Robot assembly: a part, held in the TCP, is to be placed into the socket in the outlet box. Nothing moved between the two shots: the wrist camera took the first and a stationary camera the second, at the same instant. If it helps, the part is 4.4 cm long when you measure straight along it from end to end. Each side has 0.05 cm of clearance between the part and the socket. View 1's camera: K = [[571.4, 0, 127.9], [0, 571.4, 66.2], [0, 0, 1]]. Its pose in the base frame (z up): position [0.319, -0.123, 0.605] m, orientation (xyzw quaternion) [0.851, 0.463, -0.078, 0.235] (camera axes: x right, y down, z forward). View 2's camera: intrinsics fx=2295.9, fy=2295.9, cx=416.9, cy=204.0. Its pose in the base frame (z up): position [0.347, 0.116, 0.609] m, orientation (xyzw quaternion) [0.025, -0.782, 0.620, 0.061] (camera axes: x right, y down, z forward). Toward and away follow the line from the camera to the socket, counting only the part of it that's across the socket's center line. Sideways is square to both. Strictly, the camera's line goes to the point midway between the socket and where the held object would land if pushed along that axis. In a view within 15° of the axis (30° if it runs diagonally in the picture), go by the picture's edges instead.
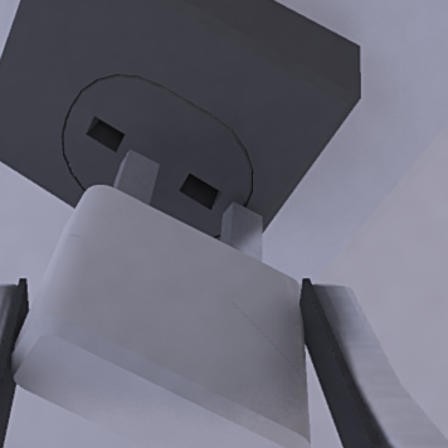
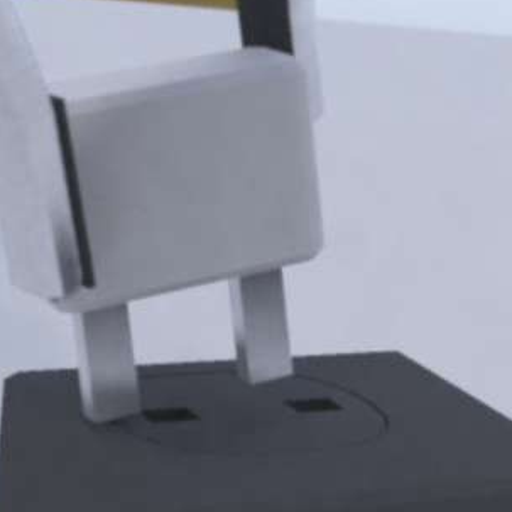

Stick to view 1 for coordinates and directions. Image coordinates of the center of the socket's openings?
[152, 162]
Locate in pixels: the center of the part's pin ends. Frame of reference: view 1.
[191, 188]
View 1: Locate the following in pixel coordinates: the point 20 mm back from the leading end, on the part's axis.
[177, 270]
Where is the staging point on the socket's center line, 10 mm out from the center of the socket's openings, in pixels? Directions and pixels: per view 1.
[135, 188]
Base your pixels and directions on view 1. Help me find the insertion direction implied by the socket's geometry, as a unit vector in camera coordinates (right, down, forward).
[0.35, -0.33, 0.88]
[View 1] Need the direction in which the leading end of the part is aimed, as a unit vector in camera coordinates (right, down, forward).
[0.21, -0.48, 0.85]
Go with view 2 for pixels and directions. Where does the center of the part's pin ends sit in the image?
[190, 397]
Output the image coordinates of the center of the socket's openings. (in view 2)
[243, 410]
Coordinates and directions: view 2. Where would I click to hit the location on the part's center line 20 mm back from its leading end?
[174, 253]
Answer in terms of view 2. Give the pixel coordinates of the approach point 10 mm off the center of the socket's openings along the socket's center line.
[251, 339]
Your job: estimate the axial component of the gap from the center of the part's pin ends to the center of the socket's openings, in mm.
3.0 mm
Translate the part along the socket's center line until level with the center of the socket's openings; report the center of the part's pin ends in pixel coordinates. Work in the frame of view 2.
[188, 418]
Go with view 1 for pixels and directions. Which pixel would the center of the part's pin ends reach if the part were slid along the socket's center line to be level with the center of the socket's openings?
[195, 180]
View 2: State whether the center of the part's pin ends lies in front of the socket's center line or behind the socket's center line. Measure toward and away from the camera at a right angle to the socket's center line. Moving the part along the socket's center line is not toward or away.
in front
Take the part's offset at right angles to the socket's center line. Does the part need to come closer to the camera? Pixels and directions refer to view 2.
No.
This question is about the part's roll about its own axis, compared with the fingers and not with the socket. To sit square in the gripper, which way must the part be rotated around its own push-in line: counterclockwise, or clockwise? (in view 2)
It must be rotated counterclockwise, by 24.6 degrees.
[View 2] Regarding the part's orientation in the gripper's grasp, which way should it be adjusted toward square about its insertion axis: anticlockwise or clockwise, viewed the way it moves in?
Anticlockwise
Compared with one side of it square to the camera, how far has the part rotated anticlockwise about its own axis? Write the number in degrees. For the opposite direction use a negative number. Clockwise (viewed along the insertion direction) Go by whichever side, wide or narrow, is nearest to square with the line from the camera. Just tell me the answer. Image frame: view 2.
20.6
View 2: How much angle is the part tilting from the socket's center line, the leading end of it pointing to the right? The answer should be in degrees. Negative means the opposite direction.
12.1
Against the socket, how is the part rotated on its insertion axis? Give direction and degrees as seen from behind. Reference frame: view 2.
Clockwise 3.1°
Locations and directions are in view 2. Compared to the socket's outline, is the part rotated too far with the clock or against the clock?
with
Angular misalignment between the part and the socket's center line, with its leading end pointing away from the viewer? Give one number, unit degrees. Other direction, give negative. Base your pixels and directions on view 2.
1.2
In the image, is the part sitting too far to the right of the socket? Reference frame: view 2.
No
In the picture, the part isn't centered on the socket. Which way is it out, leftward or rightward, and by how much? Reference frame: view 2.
Leftward, 7.2 mm
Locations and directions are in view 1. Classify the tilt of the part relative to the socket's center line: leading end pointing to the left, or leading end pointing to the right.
left
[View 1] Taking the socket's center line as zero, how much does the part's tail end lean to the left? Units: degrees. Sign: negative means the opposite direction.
-11.1
